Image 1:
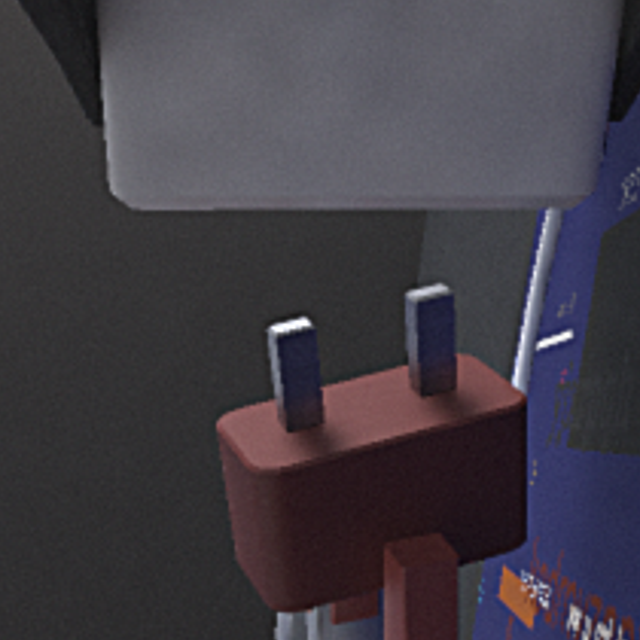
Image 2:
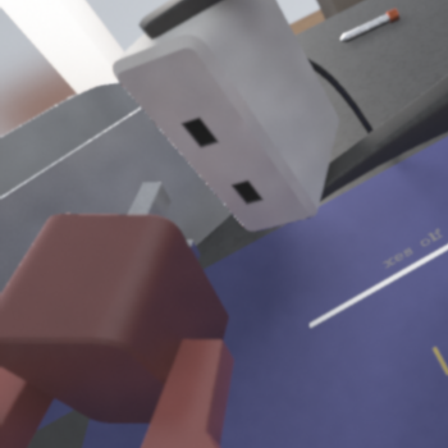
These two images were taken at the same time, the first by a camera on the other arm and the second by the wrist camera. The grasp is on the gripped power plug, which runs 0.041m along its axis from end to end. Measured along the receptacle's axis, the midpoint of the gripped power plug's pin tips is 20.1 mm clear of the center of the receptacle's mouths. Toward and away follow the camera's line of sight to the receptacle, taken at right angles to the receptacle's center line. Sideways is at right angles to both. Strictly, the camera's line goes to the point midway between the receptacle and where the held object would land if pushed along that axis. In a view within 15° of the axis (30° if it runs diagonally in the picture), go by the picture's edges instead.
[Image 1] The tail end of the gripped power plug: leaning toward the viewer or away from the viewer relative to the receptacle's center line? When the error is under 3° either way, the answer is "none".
none
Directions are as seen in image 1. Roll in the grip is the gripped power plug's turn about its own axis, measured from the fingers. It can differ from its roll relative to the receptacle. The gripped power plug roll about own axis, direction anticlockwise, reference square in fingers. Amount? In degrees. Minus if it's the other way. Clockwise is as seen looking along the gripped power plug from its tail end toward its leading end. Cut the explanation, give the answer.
-2
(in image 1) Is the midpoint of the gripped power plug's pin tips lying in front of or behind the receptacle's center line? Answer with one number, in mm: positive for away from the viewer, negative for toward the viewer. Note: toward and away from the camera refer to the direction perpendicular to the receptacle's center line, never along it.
6.8
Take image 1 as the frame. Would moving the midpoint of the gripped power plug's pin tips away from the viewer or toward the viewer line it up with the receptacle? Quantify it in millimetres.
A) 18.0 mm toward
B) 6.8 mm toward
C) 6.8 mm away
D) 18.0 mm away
B
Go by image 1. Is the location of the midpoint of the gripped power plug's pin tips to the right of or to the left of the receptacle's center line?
left
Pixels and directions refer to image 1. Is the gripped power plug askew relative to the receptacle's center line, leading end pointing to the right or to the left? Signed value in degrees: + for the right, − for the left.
-7
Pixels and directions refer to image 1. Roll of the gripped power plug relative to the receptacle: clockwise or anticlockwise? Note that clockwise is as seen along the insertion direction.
clockwise
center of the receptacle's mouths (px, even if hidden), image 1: (370, 179)
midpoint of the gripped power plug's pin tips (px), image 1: (360, 307)
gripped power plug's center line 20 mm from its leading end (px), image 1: (370, 431)
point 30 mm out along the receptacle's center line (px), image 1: (361, 389)
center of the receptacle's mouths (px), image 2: (225, 164)
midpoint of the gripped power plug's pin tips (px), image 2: (175, 220)
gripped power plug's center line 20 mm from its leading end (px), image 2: (146, 291)
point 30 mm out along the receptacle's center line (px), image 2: (184, 245)
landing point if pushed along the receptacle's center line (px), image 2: (203, 169)
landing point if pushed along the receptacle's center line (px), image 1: (366, 165)
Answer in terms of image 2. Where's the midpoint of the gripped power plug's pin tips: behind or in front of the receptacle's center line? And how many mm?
5.3 mm behind
